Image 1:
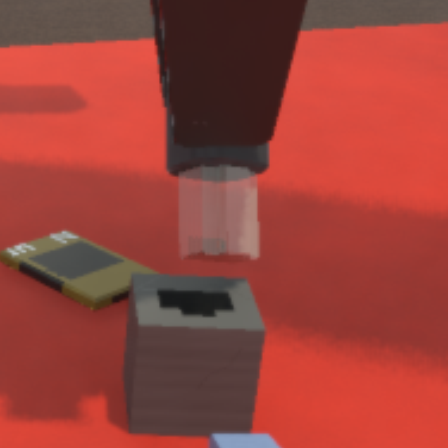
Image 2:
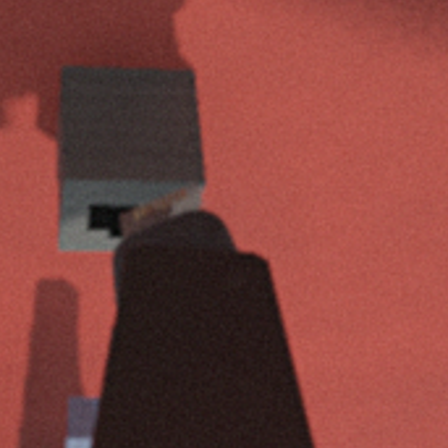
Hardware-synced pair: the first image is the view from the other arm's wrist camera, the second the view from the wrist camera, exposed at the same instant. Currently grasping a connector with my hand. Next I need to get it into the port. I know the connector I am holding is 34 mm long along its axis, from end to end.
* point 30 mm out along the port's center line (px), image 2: (140, 409)
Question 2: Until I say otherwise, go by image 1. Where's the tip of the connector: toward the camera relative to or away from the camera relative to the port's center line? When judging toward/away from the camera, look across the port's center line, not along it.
away
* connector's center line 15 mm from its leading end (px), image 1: (217, 172)
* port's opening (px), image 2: (129, 218)
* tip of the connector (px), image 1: (219, 258)
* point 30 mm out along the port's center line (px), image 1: (214, 125)
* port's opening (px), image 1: (195, 300)
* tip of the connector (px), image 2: (168, 216)
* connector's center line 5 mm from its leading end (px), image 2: (171, 232)
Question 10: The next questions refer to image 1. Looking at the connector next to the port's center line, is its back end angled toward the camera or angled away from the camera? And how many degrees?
away, 32 deg
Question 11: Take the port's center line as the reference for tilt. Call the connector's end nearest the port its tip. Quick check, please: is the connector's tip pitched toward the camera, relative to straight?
Yes
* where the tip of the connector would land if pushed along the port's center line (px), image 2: (166, 190)
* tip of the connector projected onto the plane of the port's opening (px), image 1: (216, 282)
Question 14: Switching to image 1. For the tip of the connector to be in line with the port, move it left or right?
left
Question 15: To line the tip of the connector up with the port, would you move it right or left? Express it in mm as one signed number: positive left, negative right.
3.1
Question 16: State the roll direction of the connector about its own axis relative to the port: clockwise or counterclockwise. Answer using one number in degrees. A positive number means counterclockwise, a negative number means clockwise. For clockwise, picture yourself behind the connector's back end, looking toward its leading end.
28
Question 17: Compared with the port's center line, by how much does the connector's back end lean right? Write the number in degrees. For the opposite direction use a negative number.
-7
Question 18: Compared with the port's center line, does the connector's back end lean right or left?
left
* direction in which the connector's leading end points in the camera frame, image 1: [-0.01, 0.99, -0.15]
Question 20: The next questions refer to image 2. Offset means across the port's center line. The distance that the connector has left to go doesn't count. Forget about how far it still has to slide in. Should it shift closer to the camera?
No
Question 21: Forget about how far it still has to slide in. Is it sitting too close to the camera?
Yes
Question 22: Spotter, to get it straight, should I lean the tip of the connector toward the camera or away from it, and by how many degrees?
Toward the camera, 33°
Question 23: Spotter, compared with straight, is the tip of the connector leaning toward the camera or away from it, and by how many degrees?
Away from the camera, 33°
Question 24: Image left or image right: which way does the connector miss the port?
Image right
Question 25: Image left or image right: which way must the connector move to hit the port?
Image left
